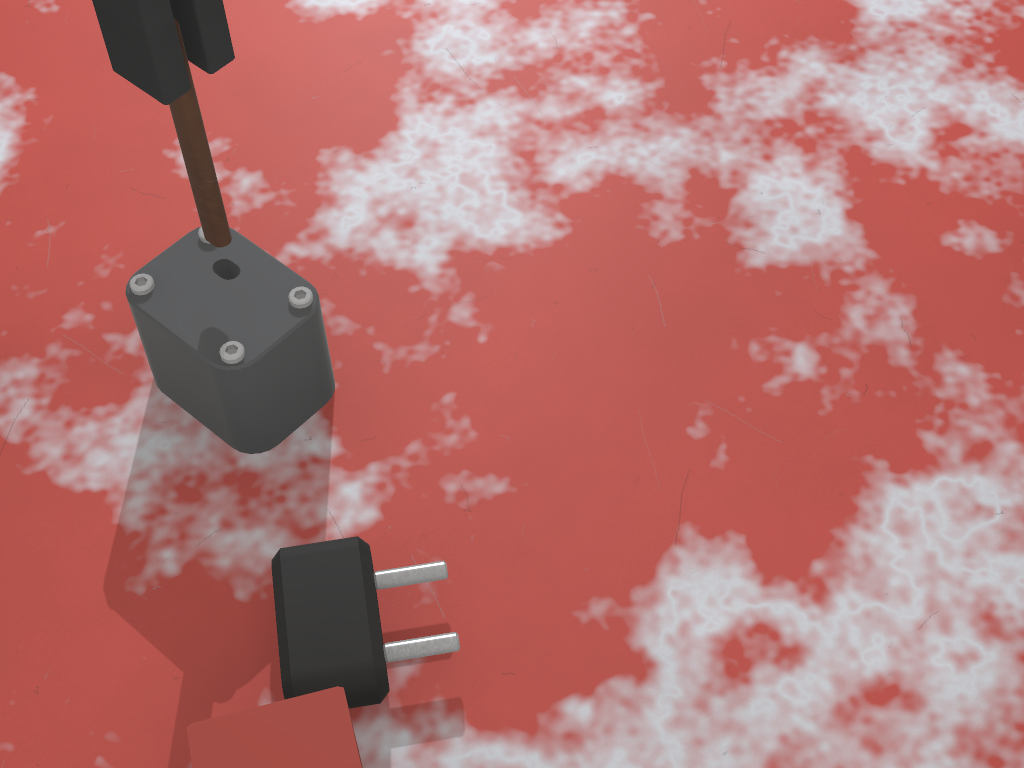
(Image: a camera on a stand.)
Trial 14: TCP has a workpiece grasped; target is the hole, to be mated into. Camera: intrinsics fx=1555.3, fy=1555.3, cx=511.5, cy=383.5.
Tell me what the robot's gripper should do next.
It's lined up and straight, so slide it straight in.

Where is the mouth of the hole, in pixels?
(226, 269)

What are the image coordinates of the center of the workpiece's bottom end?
(218, 237)

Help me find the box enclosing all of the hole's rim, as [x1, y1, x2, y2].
[212, 258, 240, 279]

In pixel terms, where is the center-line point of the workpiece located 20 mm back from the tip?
(202, 178)

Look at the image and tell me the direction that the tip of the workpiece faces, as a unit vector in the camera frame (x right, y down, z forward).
[0.02, 0.61, 0.80]

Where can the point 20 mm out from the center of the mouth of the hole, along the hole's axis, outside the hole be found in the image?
(212, 213)

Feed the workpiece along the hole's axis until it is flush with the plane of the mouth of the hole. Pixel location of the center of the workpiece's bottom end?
(226, 269)

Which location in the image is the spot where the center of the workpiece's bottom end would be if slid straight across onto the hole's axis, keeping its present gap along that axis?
(218, 237)

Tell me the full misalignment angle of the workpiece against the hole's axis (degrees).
0

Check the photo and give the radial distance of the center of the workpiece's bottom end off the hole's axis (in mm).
0.1
